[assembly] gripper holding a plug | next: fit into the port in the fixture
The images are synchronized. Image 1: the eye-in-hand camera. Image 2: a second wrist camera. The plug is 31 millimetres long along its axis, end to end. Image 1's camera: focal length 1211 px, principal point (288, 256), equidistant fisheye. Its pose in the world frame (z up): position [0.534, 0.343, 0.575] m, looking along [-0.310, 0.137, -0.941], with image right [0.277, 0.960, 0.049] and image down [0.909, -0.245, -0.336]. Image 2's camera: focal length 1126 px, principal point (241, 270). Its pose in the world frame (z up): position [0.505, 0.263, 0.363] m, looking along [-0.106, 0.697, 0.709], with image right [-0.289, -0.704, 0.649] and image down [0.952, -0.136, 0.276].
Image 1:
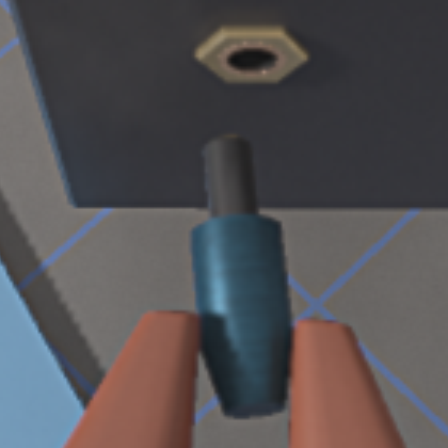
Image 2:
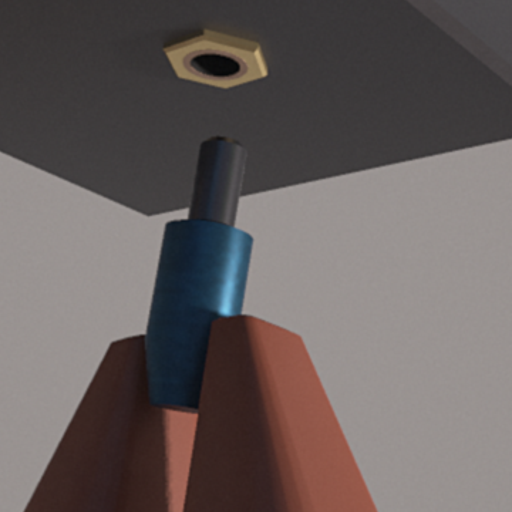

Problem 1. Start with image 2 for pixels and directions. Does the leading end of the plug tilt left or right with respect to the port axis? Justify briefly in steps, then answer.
Leading end at (224, 142)
30 mm back along its center line: (181, 397)
If it were straight, that would be at (197, 397)
The difference has a component of 16.3 px left
At about 9.15 px/mm, that's 16.3 / 9.15 = 1.8 mm
Its rear end leans asin(1.8 / 30) = 3° that way, so its leading end points right
Answer: right
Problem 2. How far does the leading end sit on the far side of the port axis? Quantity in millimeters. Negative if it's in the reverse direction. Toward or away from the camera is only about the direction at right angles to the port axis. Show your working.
Image 2: leading end at (224, 142), port at (215, 65)
Image 1: leading end at (227, 141), port at (252, 59)
Let g be the gap along the axis, d the offset away from image 2's camera, and s the offset to the right in image 2
s ≈ 2.1 mm
In image 2 it looks 8.6 mm out along the axis: 0.89 g + 0.45 d = 8.6
In image 1 it looks 9.3 mm out along the axis: 0.88 g - 0.34 d - 0.35 s = 9.3
Solving: g = 10.6 mm, d = -2.0 mm
Answer: -2.0
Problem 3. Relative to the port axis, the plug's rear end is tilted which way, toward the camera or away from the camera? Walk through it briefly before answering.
Leading end at (224, 142)
30 mm back along its center line: (181, 397)
If it were straight, that would be at (197, 397)
The difference has a component of 3.5 px away from the camera
At about 1.58 px/mm, that's 3.5 / 1.58 = 2.2 mm
Its rear end leans asin(2.2 / 30) = 4° that way, so its leading end points toward the camera
Answer: away
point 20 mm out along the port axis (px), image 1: (252, 218)
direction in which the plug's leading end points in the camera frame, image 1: [-0.11, -0.93, 0.34]
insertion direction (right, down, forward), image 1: [-0.01, -0.94, 0.34]
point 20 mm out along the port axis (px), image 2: (197, 221)
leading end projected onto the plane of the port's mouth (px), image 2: (233, 59)
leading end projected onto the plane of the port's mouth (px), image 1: (227, 59)
